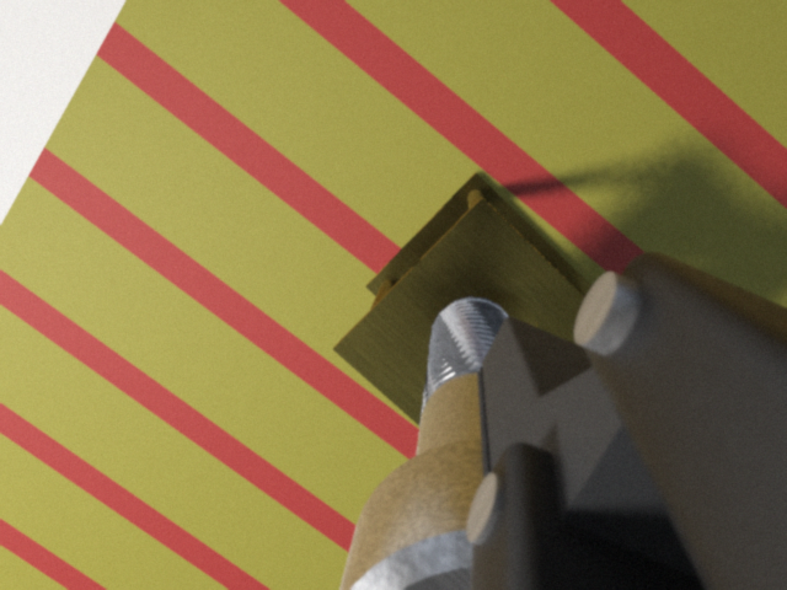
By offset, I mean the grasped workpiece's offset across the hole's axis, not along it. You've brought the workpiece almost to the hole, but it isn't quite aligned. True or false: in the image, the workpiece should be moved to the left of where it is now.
False
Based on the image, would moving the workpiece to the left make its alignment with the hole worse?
Yes
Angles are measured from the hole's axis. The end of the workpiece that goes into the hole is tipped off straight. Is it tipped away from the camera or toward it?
away
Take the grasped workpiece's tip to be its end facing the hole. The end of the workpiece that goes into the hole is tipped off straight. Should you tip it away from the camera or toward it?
toward
